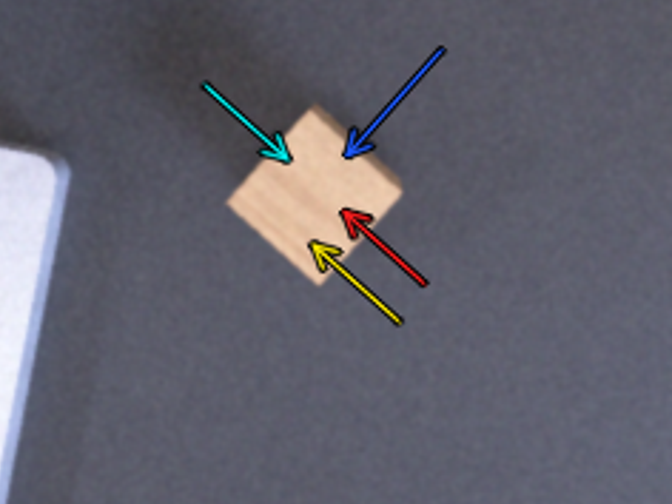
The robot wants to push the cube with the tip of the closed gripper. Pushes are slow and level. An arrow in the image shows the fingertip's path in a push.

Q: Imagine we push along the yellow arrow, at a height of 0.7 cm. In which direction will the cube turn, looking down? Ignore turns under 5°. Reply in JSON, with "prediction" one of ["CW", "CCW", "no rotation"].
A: {"prediction": "CW"}
